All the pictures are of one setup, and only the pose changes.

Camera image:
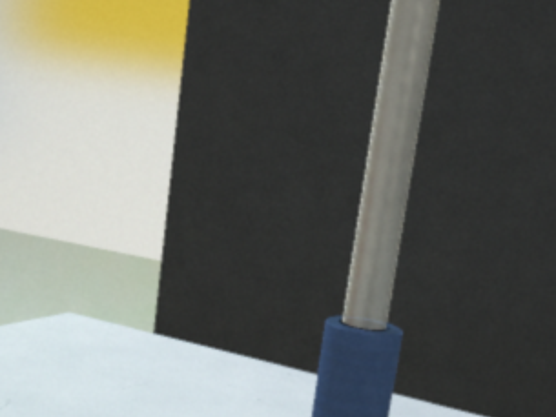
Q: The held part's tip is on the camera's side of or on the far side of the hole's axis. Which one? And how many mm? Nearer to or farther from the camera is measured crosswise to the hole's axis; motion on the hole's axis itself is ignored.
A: 0 mm
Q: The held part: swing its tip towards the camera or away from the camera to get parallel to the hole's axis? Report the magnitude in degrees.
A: 0°
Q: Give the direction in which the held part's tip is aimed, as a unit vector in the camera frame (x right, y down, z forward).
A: [-0.13, 0.98, 0.18]

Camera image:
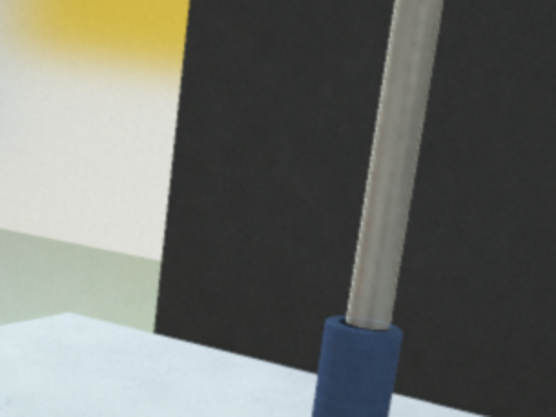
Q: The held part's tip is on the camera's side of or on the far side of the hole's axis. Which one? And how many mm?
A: 0 mm
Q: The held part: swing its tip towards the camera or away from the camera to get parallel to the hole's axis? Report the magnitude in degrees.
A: 0°
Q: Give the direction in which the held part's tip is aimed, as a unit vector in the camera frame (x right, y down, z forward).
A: [-0.13, 0.98, 0.18]

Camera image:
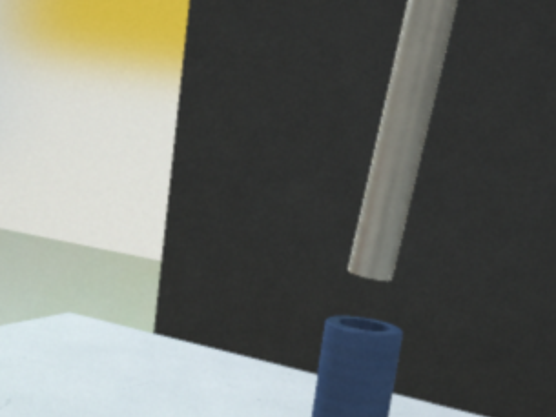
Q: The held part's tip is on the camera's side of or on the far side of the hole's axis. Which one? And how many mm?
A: camera's side, 2 mm
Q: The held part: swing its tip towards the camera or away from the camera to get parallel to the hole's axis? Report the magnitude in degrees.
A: towards, 1°
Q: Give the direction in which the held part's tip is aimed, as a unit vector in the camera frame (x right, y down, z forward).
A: [-0.19, 0.96, 0.21]

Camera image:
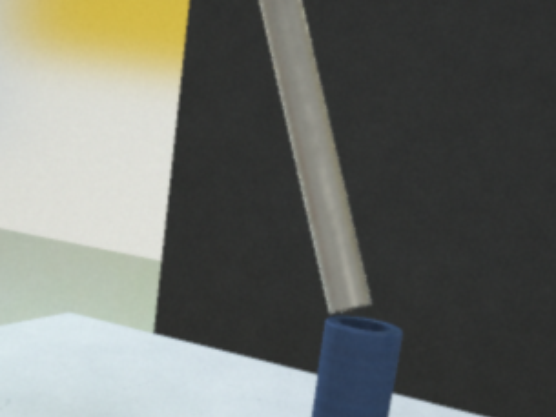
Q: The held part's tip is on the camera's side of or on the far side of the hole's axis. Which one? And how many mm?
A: far side, 2 mm
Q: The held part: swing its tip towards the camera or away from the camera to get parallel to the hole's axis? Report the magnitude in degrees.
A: away, 14°
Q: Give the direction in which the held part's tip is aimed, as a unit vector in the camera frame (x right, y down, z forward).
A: [0.21, 0.97, -0.11]

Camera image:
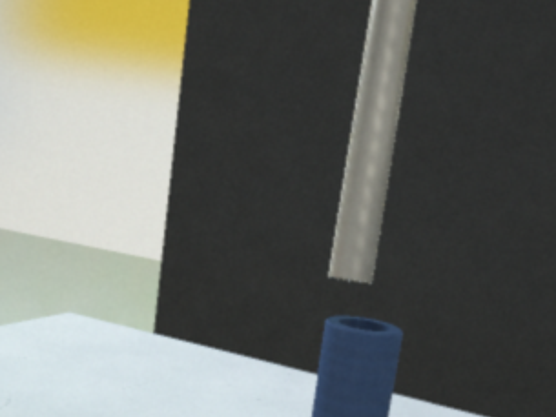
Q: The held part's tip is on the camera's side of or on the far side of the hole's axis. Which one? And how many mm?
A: 0 mm
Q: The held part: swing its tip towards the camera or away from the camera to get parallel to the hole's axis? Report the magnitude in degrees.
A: away, 11°
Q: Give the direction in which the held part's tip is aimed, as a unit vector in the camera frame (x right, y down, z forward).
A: [-0.16, 0.99, -0.01]

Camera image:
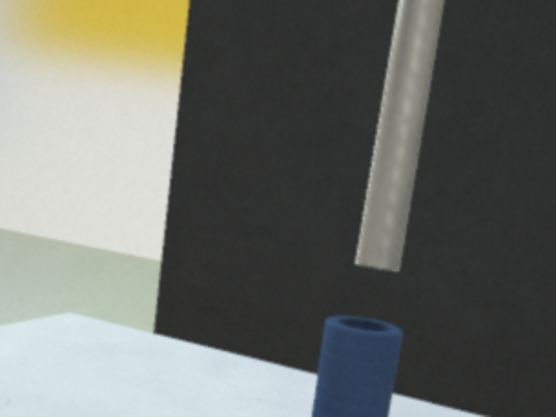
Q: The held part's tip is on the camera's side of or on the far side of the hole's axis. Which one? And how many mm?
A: far side, 2 mm
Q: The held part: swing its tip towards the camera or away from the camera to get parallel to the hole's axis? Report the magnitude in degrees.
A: away, 9°
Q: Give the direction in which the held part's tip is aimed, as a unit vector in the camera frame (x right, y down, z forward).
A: [-0.16, 0.99, 0.02]

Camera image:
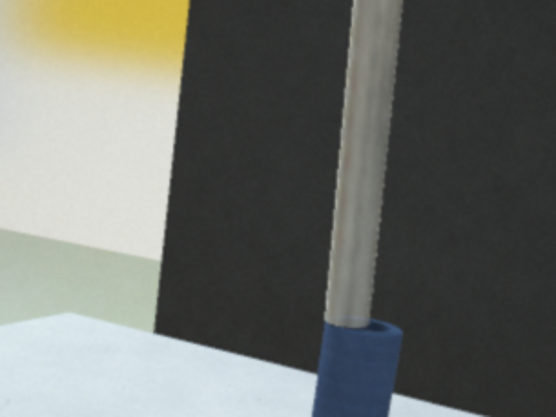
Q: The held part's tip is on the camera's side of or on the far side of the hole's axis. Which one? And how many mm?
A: camera's side, 2 mm
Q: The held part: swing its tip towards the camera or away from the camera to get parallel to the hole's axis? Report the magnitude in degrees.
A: towards, 4°
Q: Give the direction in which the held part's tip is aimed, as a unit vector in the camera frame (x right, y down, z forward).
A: [-0.06, 0.97, 0.24]
